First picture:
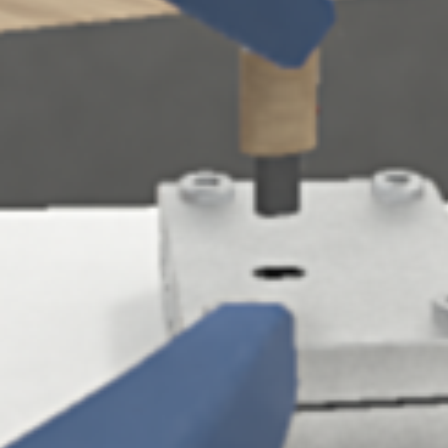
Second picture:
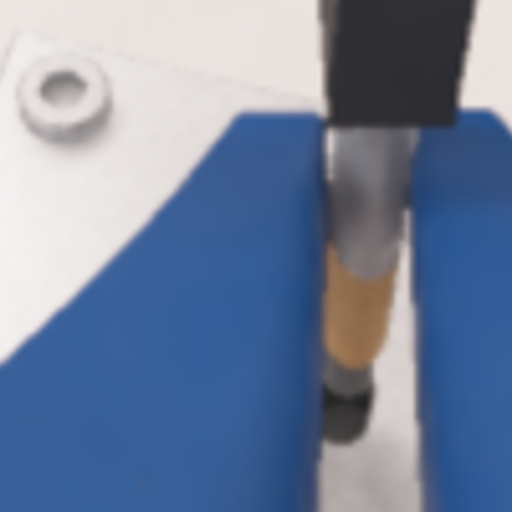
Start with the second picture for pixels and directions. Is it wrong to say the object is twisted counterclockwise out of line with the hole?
No
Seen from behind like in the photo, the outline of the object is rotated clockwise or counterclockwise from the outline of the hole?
counterclockwise
